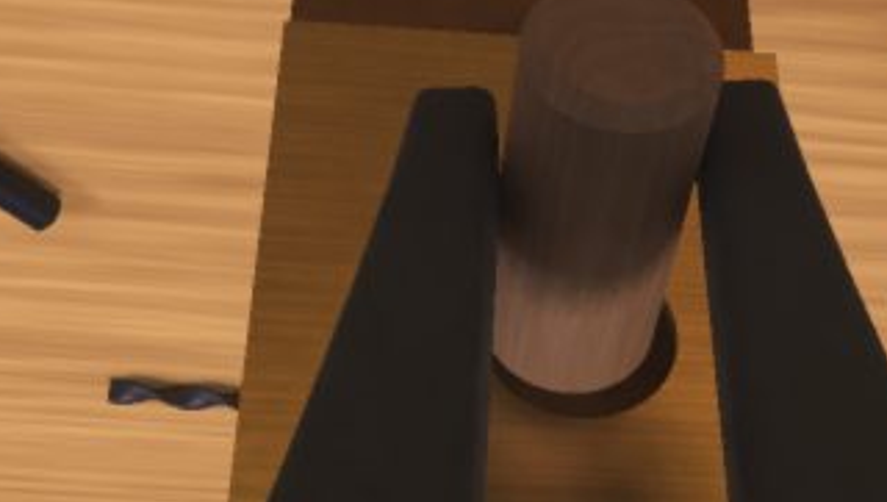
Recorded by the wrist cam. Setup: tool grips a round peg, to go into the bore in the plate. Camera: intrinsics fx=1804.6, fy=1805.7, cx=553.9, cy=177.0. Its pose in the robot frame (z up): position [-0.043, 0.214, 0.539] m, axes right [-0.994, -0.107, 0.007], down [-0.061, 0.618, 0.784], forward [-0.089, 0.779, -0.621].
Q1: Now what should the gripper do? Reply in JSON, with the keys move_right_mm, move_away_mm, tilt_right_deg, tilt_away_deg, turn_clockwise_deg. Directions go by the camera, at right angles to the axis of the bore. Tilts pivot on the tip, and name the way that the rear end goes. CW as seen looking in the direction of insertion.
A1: {"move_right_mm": 1.2, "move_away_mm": 2.0, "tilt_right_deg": 0, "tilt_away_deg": 0, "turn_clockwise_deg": 0}
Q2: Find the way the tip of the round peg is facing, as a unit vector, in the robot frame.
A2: [0.00, 1.00, 0.00]
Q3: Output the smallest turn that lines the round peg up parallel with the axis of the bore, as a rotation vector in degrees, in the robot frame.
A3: [0, 0, 0]
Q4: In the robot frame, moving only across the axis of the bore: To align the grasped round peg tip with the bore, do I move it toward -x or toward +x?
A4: -x
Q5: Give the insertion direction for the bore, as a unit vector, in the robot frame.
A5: [0.00, 1.00, 0.00]
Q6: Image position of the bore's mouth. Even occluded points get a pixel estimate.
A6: [578, 331]
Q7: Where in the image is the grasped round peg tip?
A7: [566, 327]
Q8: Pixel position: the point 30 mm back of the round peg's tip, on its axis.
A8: [610, 110]
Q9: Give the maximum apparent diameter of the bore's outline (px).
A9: 201 px
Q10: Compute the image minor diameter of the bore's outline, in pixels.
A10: 166 px
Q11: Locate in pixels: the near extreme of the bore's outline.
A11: [561, 416]
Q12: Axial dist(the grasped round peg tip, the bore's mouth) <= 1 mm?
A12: No
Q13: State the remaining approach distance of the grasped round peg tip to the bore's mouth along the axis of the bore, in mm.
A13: 3.0 mm
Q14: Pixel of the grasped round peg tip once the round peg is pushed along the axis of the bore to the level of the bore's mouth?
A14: [562, 346]
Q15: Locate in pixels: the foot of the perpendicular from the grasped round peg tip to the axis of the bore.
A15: [582, 312]
